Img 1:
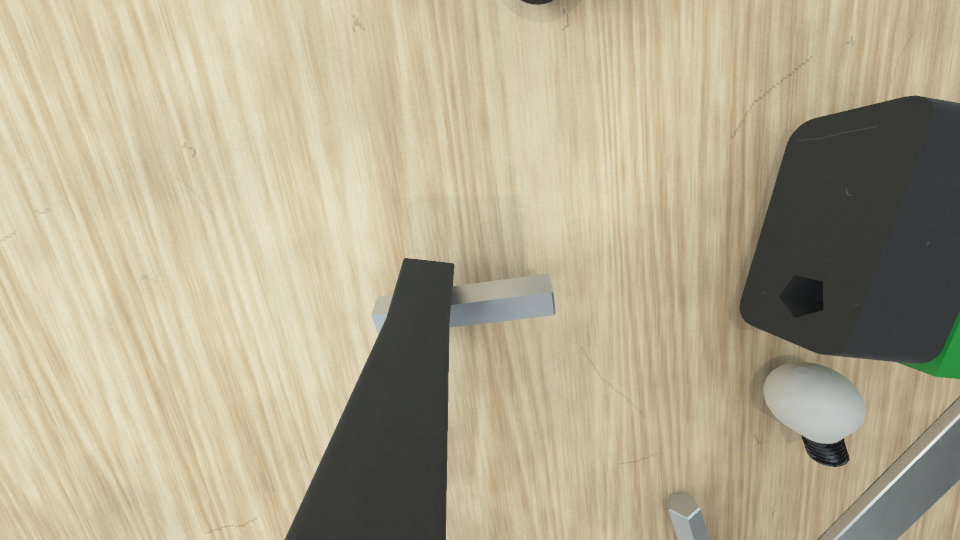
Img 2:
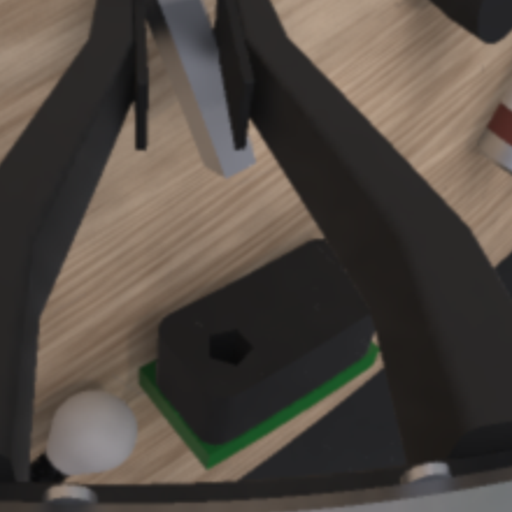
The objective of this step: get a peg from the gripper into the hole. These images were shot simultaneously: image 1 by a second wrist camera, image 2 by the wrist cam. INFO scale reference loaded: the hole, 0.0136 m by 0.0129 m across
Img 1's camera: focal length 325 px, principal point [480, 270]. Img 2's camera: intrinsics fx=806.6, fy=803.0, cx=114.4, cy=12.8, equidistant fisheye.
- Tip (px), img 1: [552, 294]
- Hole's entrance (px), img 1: [801, 296]
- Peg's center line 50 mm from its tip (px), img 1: [392, 314]
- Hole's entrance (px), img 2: [229, 347]
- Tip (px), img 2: [232, 160]
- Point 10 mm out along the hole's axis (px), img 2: [232, 327]
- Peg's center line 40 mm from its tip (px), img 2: [179, 15]
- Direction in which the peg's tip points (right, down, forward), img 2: [0.34, 0.81, 0.49]
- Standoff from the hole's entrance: 78.3 mm
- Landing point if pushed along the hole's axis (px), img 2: [208, 360]
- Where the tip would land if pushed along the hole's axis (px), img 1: [796, 321]
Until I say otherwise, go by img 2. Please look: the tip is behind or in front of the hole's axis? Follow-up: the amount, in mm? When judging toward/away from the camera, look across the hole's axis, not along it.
In front, 5.9 mm
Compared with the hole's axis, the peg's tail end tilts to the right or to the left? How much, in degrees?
Left, 19 degrees
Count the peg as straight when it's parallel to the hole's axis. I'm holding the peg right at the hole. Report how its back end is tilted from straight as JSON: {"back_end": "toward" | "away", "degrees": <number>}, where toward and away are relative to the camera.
{"back_end": "toward", "degrees": 4}
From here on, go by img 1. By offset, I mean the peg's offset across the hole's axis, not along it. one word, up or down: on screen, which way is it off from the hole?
down
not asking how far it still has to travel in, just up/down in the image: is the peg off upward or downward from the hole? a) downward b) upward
a
